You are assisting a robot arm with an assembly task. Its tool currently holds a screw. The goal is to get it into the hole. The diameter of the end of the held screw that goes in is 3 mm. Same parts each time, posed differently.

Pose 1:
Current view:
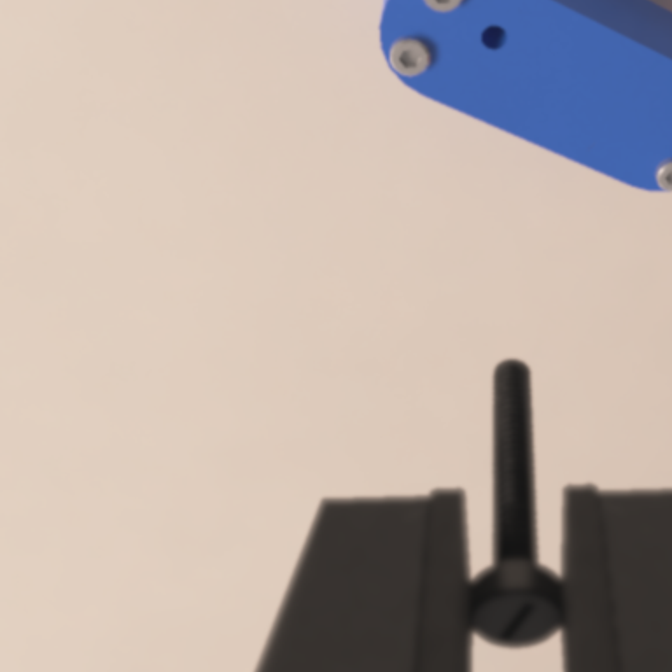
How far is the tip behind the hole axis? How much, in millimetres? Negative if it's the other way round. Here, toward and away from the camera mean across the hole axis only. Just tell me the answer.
1.5

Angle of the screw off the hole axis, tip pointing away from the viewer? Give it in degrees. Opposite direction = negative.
5

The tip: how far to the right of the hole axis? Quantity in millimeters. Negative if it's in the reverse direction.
-0.6
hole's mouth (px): (494, 37)
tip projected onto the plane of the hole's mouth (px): (490, 48)

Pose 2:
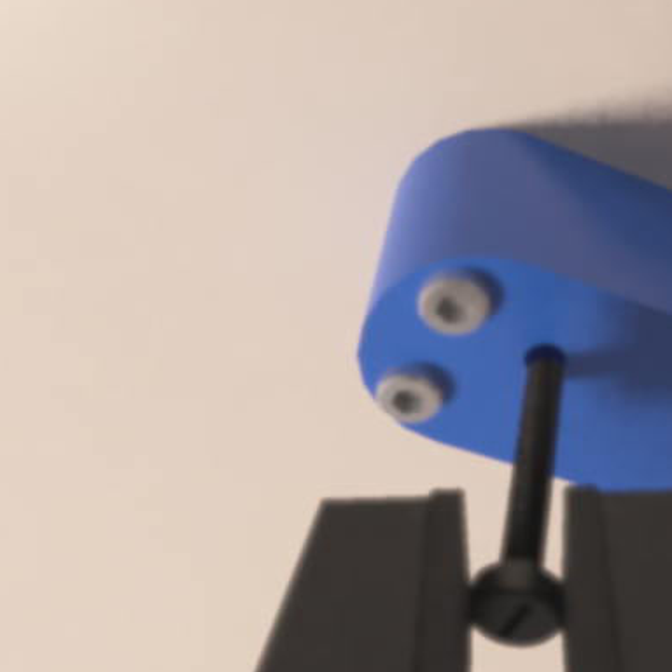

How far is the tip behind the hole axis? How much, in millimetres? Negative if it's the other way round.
1.0

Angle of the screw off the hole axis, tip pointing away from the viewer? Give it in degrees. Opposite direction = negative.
0

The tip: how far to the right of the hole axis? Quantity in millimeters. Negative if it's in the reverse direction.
0.0
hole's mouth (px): (545, 360)
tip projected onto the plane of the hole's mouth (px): (545, 369)

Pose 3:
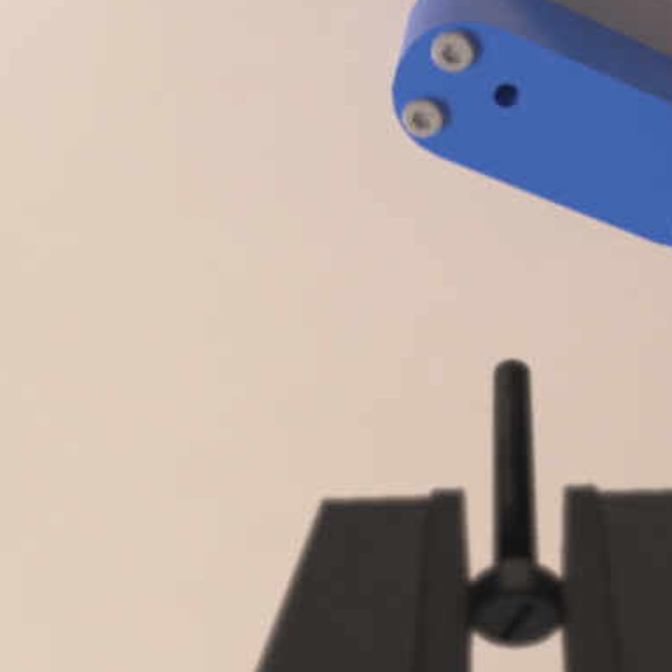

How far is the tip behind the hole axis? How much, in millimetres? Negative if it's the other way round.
0.0

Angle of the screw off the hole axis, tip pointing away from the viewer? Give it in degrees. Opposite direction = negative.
0

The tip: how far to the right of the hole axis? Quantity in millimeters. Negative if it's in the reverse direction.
0.0
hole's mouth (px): (506, 95)
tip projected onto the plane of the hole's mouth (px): (506, 95)

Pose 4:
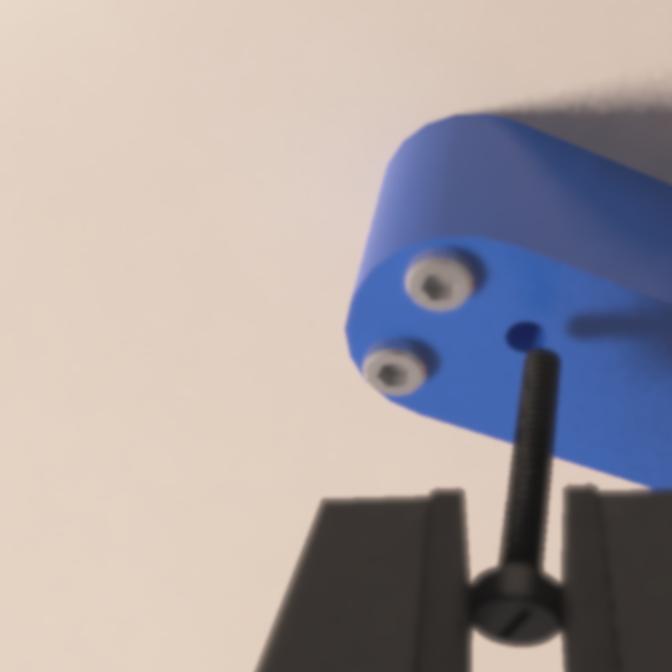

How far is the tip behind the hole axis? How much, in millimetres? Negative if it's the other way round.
-0.7

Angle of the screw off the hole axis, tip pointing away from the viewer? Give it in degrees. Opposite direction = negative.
-3

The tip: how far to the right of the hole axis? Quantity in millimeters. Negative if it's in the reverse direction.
1.3
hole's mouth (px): (526, 337)
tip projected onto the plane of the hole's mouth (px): (542, 330)

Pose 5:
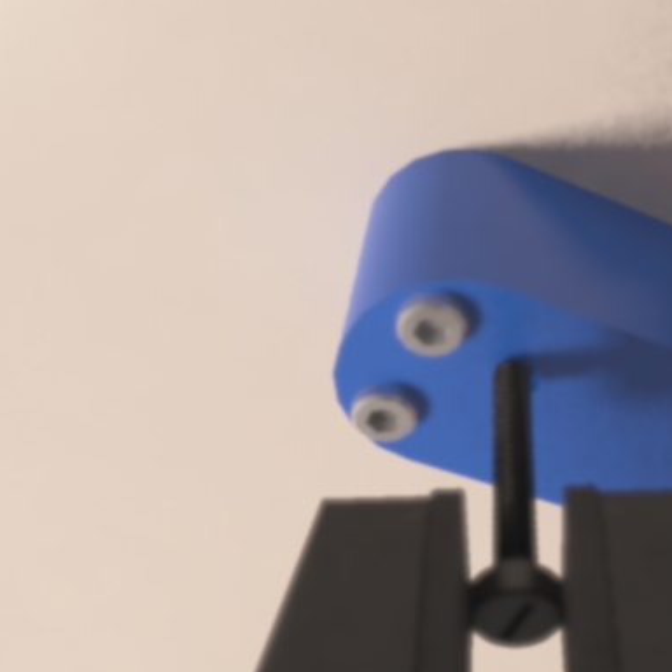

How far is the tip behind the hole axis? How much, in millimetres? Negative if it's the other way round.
-1.3

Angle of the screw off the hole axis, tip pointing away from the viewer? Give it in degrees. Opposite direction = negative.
0

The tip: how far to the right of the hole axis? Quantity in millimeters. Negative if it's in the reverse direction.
-0.6
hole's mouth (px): (519, 381)
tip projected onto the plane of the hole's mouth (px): (511, 369)

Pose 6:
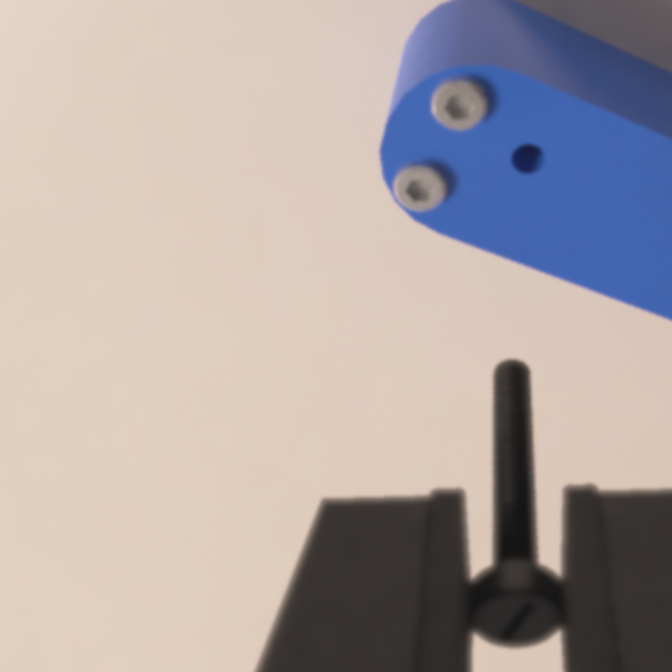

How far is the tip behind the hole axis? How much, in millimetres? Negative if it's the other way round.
5.3

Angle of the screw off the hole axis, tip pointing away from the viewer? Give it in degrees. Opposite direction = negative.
0

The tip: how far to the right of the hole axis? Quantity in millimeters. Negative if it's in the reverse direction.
-2.1
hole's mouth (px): (528, 159)
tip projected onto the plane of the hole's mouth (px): (508, 205)

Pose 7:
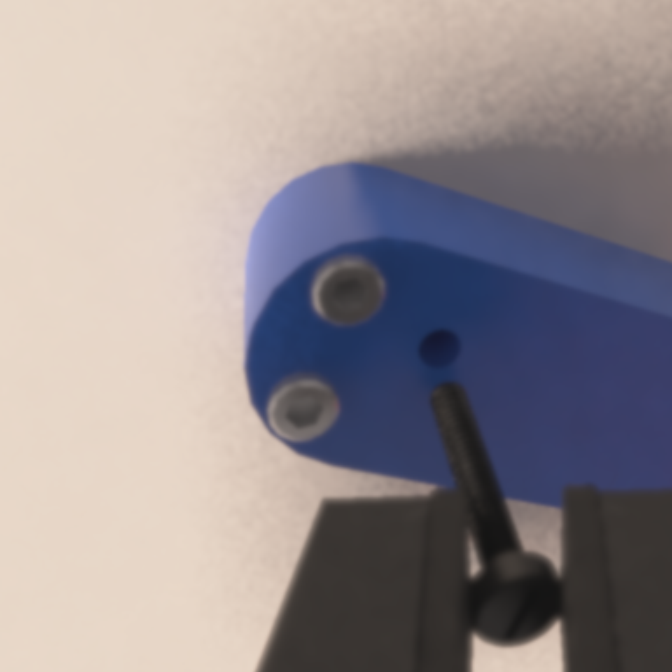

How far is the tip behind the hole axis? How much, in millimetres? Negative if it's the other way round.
3.4

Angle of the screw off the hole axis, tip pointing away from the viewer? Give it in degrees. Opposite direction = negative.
-6
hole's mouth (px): (439, 348)
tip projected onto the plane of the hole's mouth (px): (444, 387)

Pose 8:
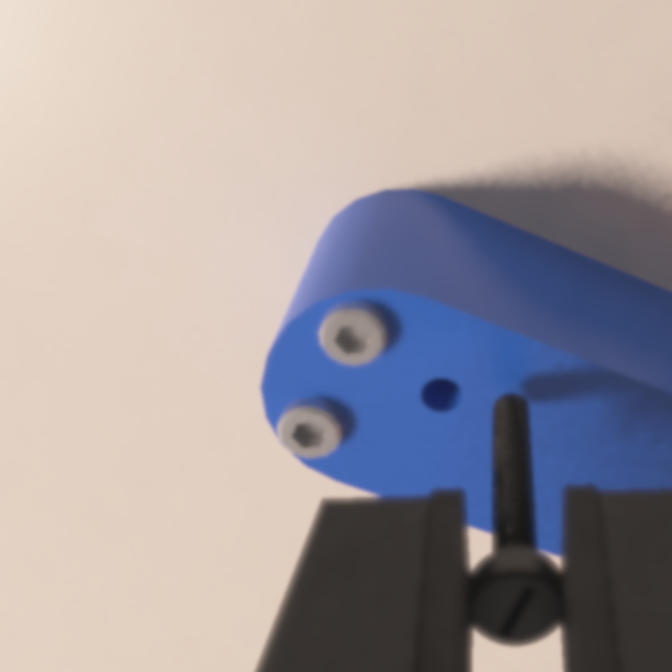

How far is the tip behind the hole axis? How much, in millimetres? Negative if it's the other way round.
-0.6

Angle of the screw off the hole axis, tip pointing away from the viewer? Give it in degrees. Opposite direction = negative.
4

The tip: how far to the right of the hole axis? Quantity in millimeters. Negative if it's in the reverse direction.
5.6
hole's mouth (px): (441, 395)
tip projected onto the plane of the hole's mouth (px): (510, 391)
